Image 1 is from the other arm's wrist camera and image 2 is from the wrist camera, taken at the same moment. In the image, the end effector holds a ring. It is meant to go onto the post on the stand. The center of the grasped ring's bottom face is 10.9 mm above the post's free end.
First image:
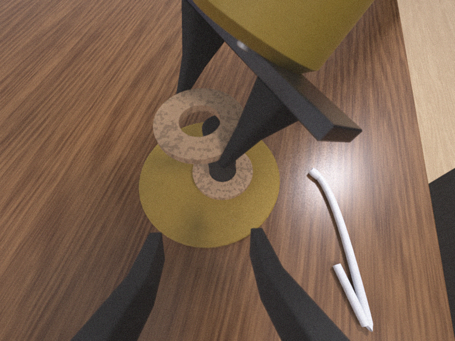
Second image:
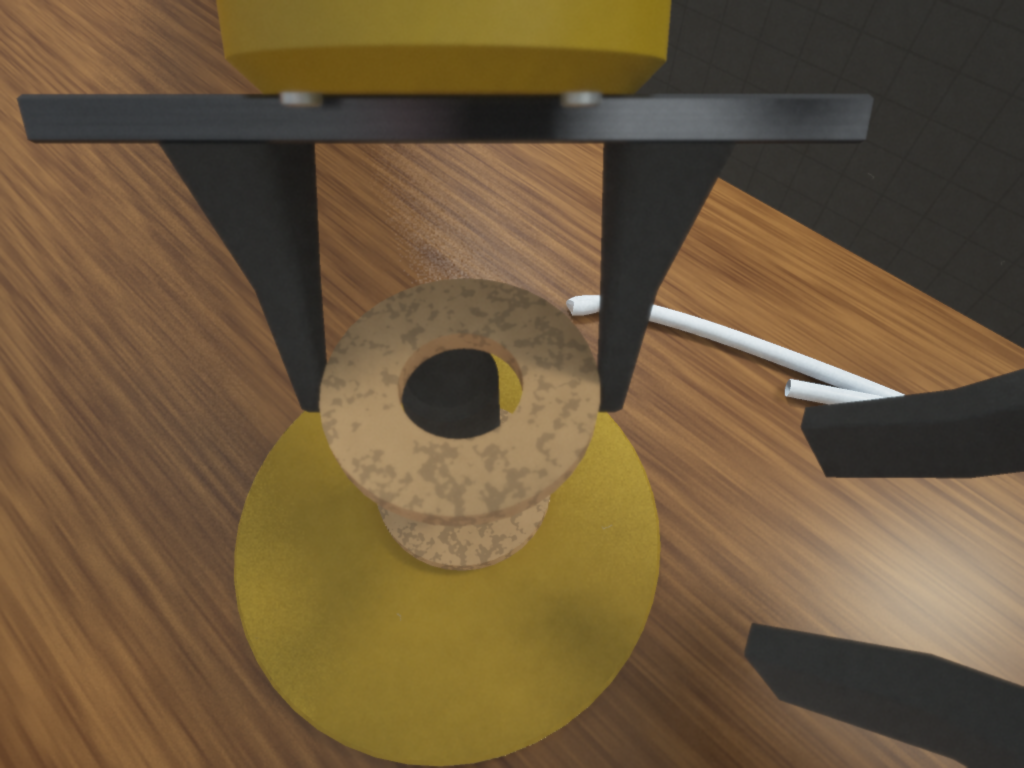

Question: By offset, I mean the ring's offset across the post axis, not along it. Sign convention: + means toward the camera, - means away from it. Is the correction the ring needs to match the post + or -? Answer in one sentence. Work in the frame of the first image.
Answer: The correction is -.
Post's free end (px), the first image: x=218, y=125
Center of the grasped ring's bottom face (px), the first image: x=200, y=126
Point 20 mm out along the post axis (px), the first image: x=216, y=99
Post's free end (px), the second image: x=447, y=371
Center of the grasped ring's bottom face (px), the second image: x=462, y=397
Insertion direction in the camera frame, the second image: [0.00, 0.53, 0.85]
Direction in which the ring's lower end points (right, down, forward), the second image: [0.00, 0.54, 0.84]
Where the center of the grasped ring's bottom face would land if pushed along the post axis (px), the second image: x=466, y=427
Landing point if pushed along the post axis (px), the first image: x=203, y=139
